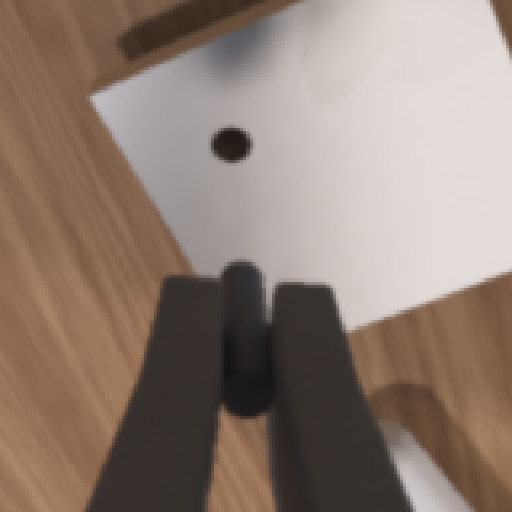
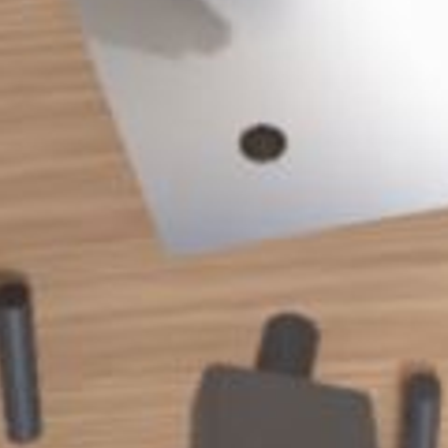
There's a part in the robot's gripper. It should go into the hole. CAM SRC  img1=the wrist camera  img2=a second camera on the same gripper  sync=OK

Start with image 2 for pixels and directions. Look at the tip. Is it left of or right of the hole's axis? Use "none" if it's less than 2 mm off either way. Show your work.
Tip at (291, 334), hole at (263, 143)
Gap along the axis ≈ 36.7 mm
Pushed straight in, it lands at (286, 141)
Its miss has a component of 23.2 px right
Scale that way ≈ 6.92 px/mm
Offset = 23.2 / 6.92 = 3.4 mm
Final answer: Right
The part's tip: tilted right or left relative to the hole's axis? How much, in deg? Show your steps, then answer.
Tip at (291, 334)
10 mm back along its center line: (276, 398)
If it were straight, that would be at (293, 403)
The difference has a component of 17.7 px left
At about 9.1 px/mm, that's 17.7 / 9.1 = 1.9 mm
Its rear end leans asin(1.9 / 10) = 11° that way, so its tip points right
Final answer: 11° right
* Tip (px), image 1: (241, 281)
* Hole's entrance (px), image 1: (231, 145)
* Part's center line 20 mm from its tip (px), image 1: (244, 341)
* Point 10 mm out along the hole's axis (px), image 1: (232, 173)
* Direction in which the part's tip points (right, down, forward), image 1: [0.07, -0.44, 0.90]
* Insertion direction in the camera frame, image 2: [0.00, -0.51, 0.86]
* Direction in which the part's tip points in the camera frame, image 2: [0.20, -0.46, 0.87]
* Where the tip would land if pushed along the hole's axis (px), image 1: (238, 160)
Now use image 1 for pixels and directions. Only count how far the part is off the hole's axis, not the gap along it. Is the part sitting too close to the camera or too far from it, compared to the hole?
Too far
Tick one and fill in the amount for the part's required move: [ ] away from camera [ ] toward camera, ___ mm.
Toward camera, 3.2 mm
